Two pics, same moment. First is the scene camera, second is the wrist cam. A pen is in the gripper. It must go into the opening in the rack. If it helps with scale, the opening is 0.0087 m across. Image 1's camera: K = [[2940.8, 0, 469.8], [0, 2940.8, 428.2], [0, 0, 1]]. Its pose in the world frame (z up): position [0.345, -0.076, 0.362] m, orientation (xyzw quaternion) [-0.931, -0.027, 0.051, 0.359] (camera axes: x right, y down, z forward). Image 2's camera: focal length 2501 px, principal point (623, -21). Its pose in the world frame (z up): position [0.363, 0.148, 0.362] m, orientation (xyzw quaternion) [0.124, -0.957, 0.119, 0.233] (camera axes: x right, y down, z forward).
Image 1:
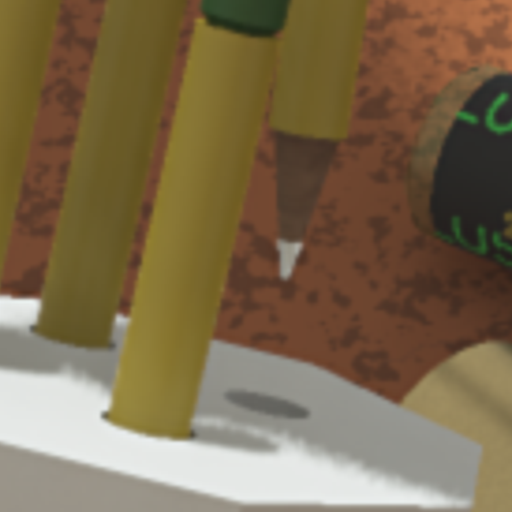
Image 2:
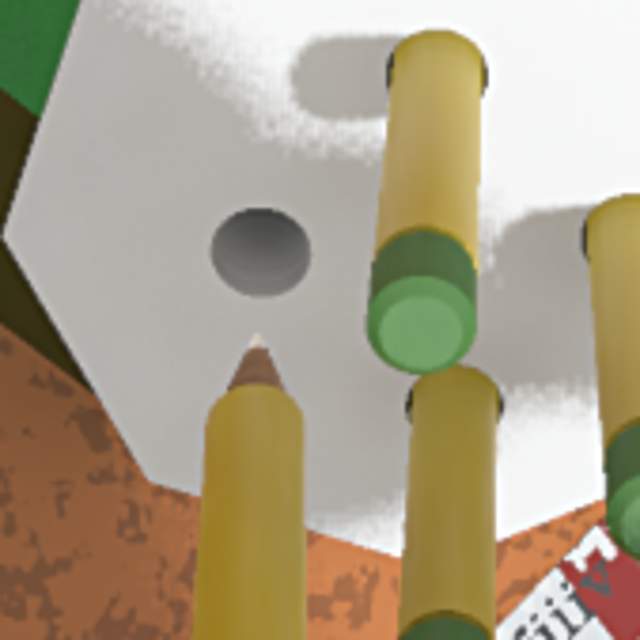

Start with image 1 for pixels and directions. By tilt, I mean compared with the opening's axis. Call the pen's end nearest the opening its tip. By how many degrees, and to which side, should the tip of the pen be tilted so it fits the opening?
4° to the left

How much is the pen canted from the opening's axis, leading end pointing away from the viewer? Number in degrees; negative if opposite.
1

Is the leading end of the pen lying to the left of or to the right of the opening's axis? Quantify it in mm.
Left, 1 mm
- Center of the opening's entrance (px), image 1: (266, 404)
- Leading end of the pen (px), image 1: (284, 277)
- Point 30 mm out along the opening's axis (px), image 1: (338, 103)
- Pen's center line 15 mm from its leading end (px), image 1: (308, 124)
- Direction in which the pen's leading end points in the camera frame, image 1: [-0.17, 0.96, 0.23]
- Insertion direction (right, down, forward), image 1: [-0.24, 0.95, 0.20]
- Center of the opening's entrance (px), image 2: (261, 252)
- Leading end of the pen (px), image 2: (257, 337)
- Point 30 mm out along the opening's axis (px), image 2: (225, 433)
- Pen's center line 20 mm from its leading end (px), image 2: (254, 466)
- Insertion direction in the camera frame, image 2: [-0.04, -0.35, 0.94]
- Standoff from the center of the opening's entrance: 12 mm
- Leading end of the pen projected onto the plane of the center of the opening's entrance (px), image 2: (270, 268)
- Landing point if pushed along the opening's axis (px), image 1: (255, 399)

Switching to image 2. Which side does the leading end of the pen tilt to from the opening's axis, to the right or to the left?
Left

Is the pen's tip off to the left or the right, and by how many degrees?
The left, 4°

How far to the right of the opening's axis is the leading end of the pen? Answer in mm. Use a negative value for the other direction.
1
